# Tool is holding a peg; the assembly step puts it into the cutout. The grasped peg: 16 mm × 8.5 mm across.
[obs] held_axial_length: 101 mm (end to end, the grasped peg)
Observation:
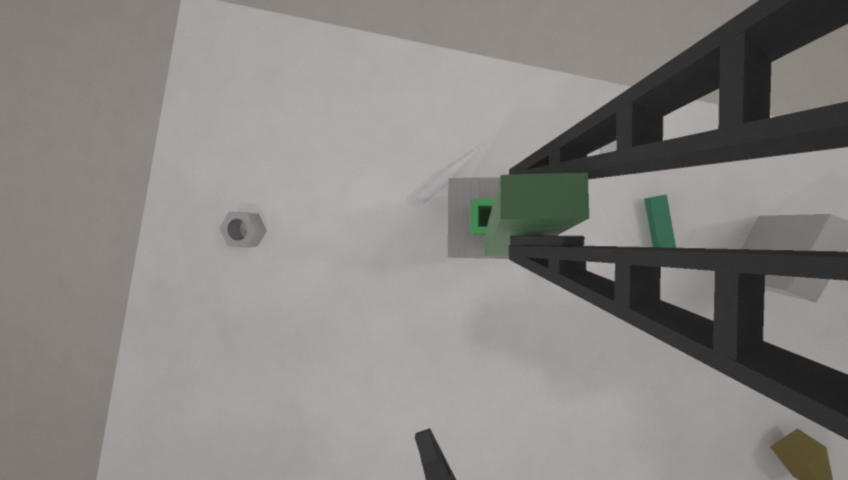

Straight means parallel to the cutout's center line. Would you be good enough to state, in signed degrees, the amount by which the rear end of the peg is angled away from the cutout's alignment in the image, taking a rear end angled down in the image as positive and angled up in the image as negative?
-9°

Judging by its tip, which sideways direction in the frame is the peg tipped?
Left

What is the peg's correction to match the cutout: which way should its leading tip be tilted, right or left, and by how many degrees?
Right, 2 degrees

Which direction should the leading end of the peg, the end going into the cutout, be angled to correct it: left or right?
right

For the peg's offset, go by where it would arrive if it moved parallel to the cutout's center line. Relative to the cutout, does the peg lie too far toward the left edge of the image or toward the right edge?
It lies too far toward the right edge.

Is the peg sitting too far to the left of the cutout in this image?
No

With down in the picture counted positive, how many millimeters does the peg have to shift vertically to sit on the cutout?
-14.5 mm

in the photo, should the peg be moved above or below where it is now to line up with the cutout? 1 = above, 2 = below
1
